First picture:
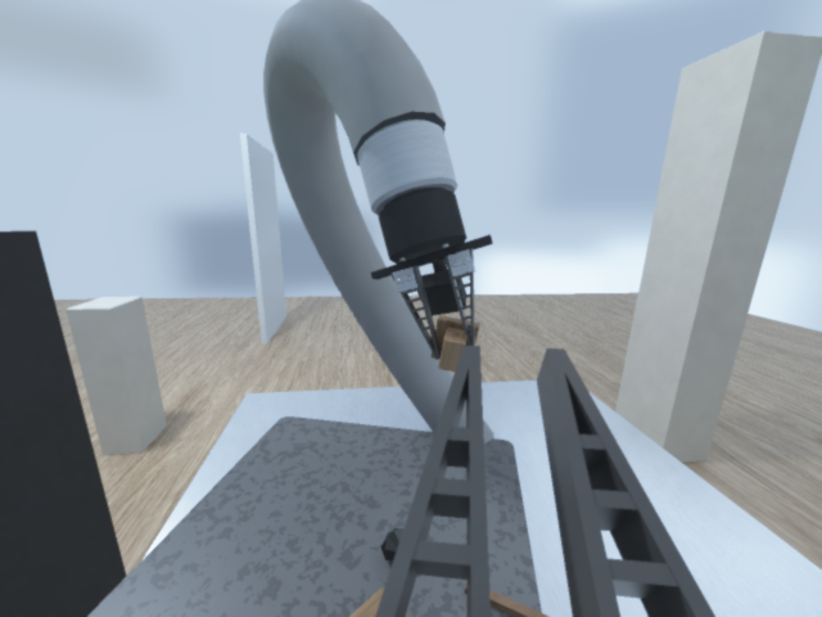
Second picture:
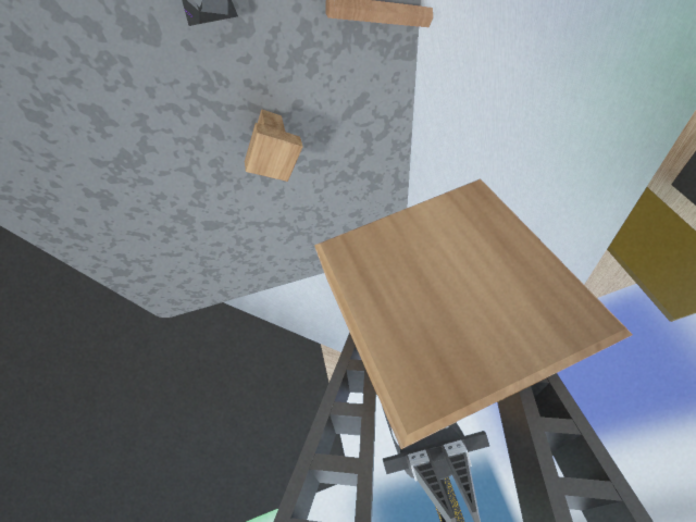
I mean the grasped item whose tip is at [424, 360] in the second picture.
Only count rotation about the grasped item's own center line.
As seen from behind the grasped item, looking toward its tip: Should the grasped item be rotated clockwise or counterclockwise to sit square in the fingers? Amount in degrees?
Clockwise, 27 deg
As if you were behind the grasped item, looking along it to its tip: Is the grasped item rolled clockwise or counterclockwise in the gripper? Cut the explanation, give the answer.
Counterclockwise
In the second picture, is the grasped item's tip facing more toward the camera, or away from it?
Away
